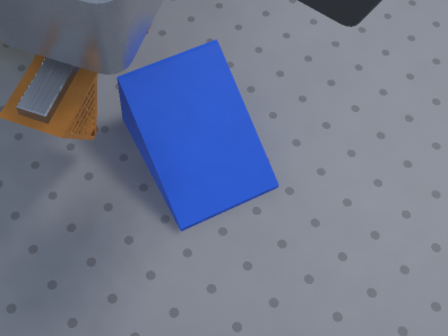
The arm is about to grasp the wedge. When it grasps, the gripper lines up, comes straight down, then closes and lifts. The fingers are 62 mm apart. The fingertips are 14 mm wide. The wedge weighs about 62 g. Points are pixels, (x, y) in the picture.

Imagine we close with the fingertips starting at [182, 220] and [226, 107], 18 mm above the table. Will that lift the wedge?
No.
